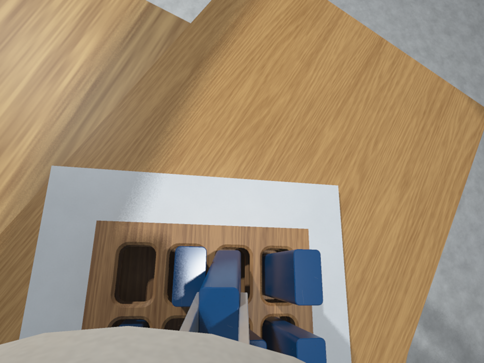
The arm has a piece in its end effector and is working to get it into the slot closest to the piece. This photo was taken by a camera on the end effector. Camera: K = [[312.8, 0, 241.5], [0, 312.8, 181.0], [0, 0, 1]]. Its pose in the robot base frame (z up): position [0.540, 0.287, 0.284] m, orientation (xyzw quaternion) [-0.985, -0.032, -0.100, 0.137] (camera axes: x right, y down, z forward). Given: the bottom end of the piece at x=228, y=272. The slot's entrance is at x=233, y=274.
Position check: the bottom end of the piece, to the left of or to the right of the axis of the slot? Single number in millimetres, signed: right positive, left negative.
-5.5
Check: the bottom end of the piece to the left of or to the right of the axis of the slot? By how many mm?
Left, 5.5 mm
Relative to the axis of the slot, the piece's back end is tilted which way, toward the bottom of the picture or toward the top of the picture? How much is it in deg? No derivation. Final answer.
Down, 14°
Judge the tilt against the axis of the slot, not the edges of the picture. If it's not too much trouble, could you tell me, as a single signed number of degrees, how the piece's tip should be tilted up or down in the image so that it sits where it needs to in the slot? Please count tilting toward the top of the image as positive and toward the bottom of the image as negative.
-14°
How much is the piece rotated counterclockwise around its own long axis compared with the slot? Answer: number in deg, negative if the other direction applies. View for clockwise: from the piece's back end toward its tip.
2
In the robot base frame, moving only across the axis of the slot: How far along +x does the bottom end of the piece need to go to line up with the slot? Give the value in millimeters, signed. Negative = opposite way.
5.5
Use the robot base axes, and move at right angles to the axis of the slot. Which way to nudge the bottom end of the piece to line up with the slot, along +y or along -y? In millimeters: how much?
-y, 1.2 mm
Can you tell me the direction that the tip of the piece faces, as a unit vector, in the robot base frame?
[0.20, 0.25, -0.95]
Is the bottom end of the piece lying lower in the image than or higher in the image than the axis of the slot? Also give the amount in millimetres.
Higher, 1.4 mm
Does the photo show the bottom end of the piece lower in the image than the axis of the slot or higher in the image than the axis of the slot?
Higher
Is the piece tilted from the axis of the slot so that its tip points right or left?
Right
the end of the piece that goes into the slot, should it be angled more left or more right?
left
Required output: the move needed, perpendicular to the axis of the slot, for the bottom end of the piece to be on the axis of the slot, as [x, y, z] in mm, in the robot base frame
[5.5, -1.2, 0.0]
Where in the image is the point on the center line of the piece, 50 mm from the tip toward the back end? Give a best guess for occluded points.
x=223, y=297
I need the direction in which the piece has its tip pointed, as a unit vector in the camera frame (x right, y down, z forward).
[0.00, 0.03, 1.00]
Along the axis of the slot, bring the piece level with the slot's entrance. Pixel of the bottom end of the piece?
x=226, y=272
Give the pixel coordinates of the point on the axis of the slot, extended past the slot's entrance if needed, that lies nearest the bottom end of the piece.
x=236, y=274
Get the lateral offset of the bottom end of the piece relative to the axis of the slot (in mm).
5.6 mm
